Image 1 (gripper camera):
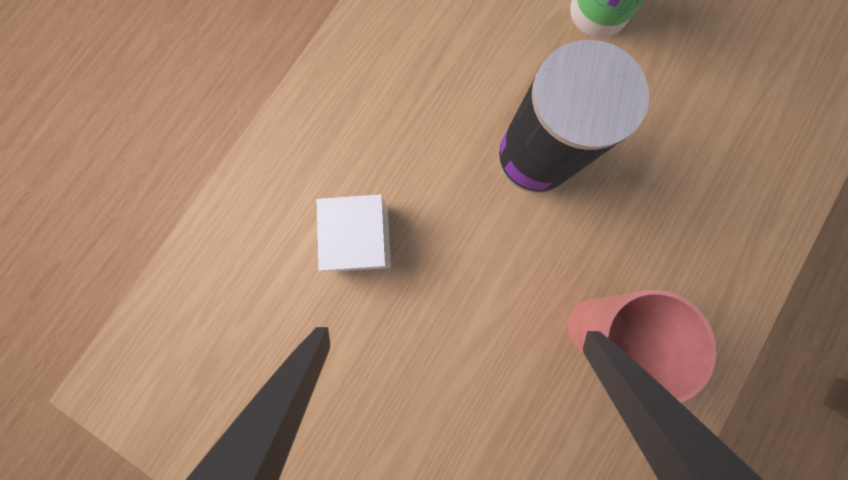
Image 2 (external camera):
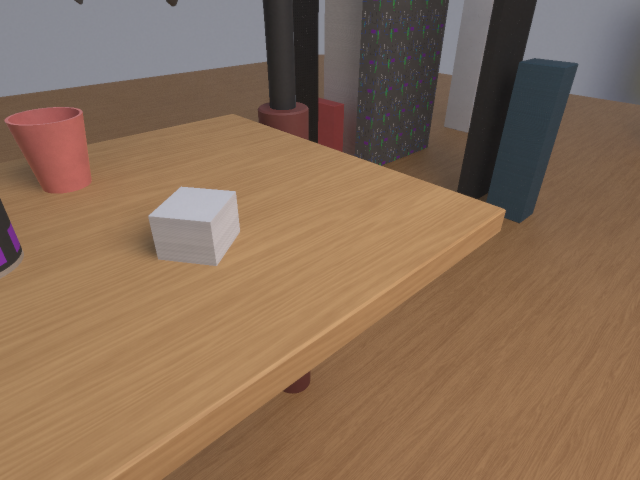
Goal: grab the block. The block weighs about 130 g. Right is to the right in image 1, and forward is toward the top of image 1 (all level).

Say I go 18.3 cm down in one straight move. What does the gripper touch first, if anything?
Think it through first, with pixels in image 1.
Path of the gripper's tip: (456, 338) to (438, 302)
Height above the table: 19.3 cm to 1.0 cm
Nothing is in the way.
Answer: Nothing
